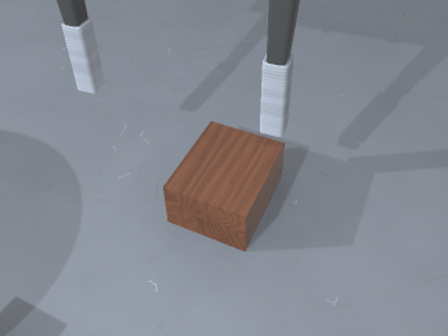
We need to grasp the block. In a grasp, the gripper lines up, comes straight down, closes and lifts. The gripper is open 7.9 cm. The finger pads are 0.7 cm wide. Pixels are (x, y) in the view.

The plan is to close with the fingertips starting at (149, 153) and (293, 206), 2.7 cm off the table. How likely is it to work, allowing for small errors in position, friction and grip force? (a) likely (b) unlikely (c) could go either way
c
